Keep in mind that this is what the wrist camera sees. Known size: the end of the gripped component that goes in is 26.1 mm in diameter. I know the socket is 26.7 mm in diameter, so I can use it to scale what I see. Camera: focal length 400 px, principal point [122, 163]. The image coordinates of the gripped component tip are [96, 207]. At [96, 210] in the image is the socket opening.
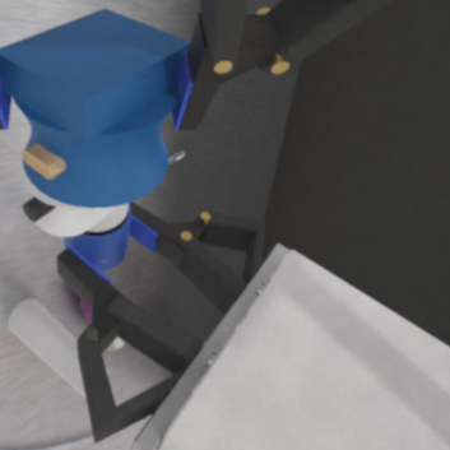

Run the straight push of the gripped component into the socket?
Yes. It's lined up and straight, so guide it straight in.

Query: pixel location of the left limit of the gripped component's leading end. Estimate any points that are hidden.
[66, 208]

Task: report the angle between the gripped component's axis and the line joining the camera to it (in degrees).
41.6 degrees

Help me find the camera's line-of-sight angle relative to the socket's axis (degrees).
41.3 degrees

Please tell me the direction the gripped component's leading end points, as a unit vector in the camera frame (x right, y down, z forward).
[-0.04, 0.74, 0.67]

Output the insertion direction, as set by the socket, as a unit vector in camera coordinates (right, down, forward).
[-0.04, 0.74, 0.67]

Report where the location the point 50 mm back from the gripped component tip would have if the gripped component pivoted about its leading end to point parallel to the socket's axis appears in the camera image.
[96, 106]

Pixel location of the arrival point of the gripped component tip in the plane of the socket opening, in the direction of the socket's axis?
[96, 209]
